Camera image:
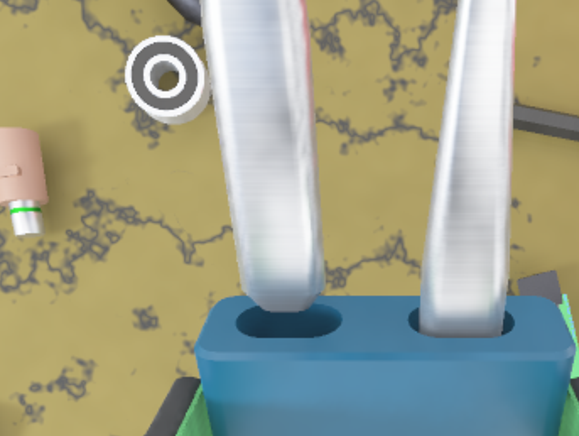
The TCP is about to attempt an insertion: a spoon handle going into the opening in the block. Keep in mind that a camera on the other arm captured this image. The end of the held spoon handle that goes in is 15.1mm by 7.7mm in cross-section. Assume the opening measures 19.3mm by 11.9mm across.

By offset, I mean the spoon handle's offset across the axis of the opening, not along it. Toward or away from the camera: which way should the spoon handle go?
Toward the camera
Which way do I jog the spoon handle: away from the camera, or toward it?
toward
